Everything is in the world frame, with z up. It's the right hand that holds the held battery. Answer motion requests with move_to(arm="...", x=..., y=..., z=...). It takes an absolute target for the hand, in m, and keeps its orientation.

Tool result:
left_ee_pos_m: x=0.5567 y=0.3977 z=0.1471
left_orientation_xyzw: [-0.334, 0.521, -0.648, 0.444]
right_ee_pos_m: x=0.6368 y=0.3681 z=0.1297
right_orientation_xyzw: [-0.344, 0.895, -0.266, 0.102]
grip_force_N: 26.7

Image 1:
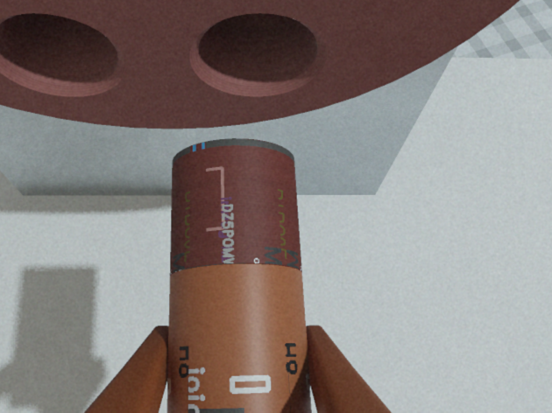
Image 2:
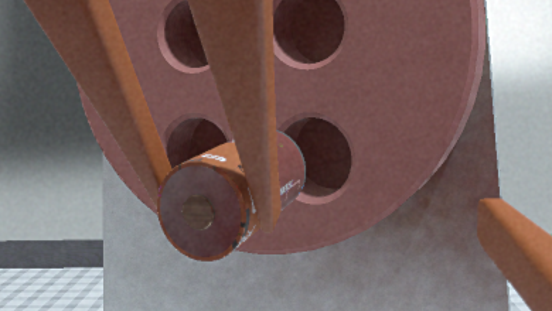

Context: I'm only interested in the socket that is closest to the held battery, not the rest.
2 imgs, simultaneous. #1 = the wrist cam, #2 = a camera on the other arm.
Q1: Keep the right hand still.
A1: move_to(arm="right", x=0.6368, y=0.3681, z=0.1297)
